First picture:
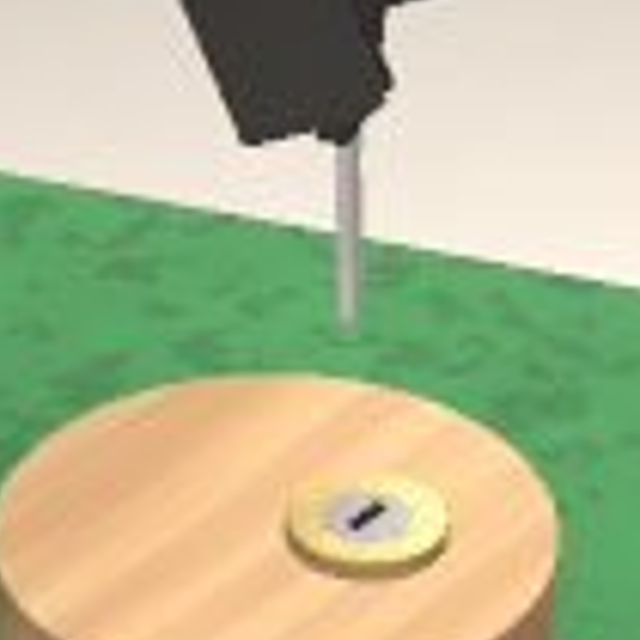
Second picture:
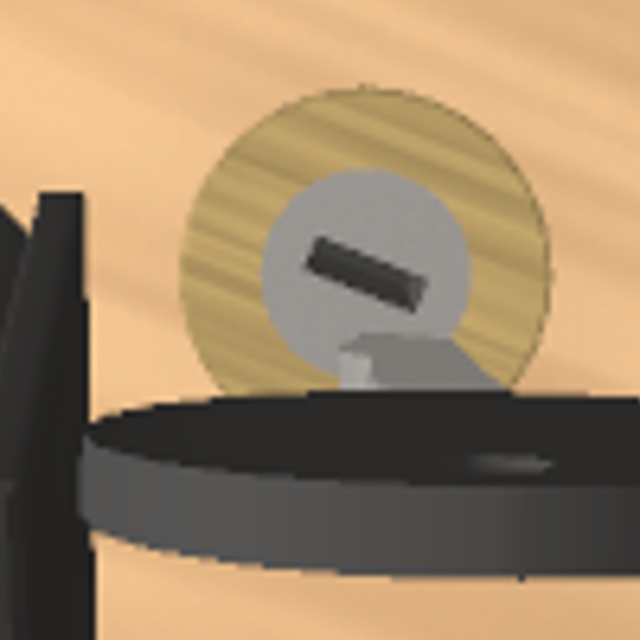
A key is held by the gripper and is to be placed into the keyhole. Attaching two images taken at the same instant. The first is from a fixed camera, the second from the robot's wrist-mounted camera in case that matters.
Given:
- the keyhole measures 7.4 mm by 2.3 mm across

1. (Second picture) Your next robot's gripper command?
Tilt the key's tail end 4 degrees to the left, pivoting on its tip. Twist it 21 degrees clockwise, as seen from its tail end. Shift the key 1 mm to the left and 2 mm toward the top of the picture. Then slide it straight in.
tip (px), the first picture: (353, 323)
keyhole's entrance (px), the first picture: (367, 515)
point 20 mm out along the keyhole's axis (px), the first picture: (370, 395)
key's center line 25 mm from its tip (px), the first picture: (350, 166)
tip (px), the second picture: (379, 353)
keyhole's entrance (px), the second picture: (365, 274)
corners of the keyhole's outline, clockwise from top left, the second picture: (317, 234), (428, 279), (414, 314), (303, 269)
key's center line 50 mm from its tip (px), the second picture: (483, 494)
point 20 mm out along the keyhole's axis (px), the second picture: (366, 292)
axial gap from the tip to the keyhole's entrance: 31 mm
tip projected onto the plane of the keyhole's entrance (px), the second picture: (376, 314)
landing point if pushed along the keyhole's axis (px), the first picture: (349, 515)
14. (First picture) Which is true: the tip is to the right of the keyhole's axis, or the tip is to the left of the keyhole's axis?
left
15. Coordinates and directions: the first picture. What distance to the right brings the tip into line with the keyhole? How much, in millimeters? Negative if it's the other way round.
3
